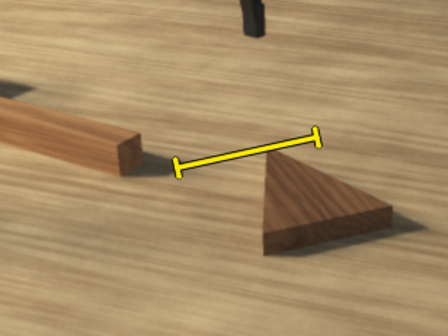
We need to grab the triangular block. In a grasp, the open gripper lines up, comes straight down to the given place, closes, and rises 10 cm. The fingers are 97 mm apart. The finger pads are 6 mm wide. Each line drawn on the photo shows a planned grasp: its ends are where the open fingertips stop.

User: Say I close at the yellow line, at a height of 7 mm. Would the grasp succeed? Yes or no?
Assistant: No
